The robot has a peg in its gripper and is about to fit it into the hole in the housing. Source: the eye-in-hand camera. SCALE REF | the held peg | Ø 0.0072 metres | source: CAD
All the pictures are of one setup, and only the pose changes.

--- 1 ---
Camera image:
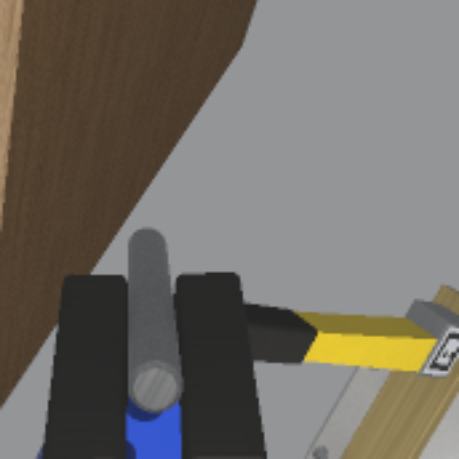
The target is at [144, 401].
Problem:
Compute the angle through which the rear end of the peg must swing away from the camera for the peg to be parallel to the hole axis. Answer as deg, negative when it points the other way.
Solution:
0

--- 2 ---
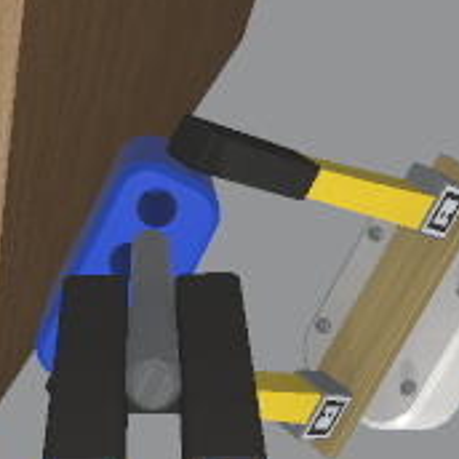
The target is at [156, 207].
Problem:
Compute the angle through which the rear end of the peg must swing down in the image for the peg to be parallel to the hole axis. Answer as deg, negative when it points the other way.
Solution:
0
